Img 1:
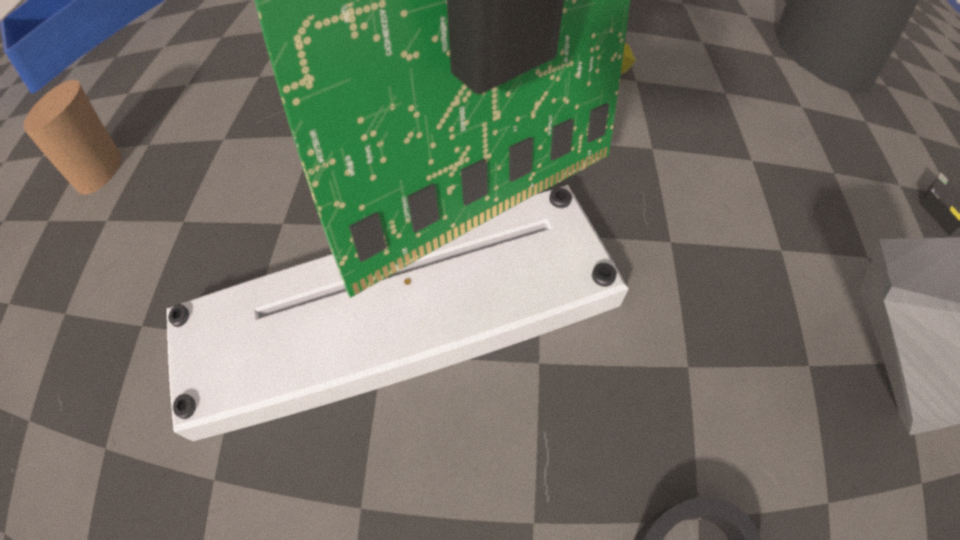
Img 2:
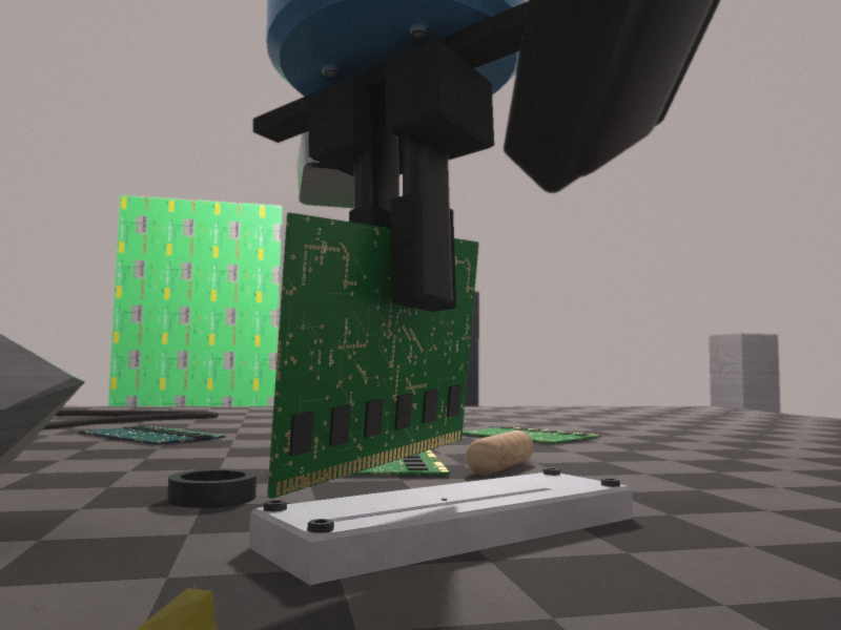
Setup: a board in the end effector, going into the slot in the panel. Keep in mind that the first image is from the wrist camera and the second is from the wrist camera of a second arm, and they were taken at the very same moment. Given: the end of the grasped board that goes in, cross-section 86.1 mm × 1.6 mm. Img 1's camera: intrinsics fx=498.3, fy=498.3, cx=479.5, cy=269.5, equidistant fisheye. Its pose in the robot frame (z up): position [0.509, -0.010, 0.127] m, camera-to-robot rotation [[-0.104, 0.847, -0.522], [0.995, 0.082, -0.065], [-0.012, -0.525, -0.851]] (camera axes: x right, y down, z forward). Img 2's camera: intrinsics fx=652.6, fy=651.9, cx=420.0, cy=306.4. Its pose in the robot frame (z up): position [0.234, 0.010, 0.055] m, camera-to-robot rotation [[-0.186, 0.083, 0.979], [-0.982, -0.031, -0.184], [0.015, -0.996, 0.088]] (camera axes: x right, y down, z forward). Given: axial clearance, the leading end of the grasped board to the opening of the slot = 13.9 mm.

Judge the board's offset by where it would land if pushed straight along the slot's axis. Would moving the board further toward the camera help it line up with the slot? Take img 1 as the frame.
Yes
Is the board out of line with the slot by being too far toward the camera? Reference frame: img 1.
No
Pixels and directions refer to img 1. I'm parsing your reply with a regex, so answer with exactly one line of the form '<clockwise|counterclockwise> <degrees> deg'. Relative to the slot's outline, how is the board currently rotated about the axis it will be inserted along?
counterclockwise 18 deg
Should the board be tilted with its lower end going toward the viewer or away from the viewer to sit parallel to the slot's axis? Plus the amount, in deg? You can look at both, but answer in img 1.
Away, 9 deg
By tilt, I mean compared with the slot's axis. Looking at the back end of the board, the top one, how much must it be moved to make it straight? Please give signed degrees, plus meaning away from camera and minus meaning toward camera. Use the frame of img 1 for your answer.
-9°
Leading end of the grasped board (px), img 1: [495, 214]
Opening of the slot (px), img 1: [403, 268]
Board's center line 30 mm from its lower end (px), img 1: [493, 115]
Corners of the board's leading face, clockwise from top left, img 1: [355, 290], [600, 155], [604, 158], [358, 294]
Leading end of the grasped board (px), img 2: [381, 464]
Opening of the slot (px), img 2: [453, 502]
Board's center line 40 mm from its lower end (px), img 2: [392, 330]
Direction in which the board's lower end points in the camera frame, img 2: [-0.08, 0.99, 0.06]
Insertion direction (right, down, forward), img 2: [-0.02, 1.00, -0.09]
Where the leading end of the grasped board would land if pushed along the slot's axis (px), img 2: [380, 511]
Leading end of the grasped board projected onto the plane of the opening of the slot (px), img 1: [494, 245]
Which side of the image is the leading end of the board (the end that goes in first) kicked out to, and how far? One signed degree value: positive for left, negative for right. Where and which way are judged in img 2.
4°
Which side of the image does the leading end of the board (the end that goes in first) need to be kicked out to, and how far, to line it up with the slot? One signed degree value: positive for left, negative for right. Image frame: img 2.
-4°
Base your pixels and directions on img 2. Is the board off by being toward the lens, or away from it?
Toward the lens, 14.4 mm.
